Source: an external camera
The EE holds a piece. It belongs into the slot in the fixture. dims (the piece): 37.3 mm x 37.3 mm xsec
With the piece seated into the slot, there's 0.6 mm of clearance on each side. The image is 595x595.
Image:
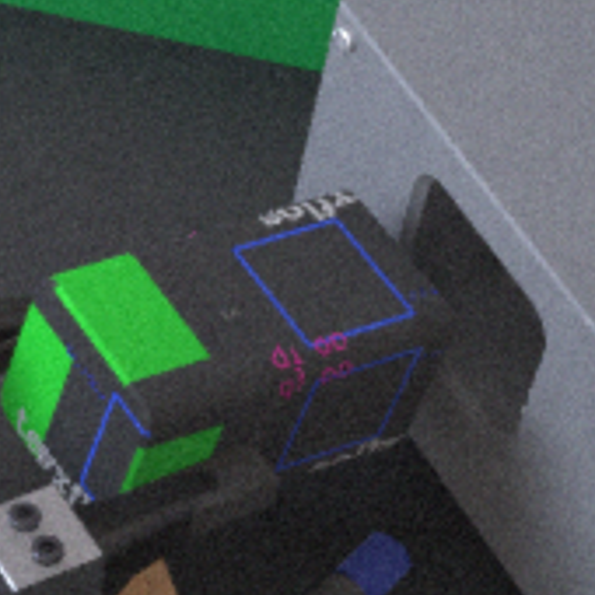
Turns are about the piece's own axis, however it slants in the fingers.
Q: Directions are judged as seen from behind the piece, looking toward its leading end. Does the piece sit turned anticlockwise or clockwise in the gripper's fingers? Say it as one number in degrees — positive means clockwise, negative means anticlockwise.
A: 5

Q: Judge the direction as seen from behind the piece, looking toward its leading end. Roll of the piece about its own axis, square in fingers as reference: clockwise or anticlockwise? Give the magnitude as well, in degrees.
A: clockwise, 5°
